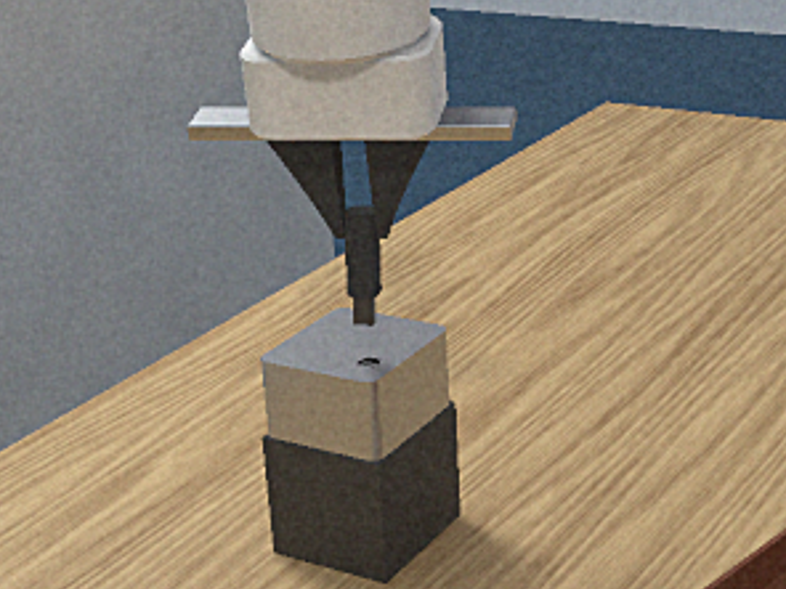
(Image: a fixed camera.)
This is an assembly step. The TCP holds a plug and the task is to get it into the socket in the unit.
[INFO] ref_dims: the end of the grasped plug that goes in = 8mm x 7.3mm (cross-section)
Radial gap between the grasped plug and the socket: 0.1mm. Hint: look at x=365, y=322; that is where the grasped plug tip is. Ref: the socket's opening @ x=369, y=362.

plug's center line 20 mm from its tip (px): x=363, y=273
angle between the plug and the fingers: 9°
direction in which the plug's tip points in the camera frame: [0.02, 0.92, 0.40]
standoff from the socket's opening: 16.3 mm
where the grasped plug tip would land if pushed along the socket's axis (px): x=368, y=360
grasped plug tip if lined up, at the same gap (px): x=367, y=323

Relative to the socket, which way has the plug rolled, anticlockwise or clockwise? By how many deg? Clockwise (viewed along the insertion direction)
Can't tell exactly from this view: somewhere between 31° clockwise and 29° anticlockwise. A closer look or another angle would help.

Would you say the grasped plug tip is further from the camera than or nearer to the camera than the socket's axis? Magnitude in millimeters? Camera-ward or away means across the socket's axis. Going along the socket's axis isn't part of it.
Unclear from this view: somewhere between 7.0 mm nearer and 4.0 mm further. I'd look again from closer, or from another side.
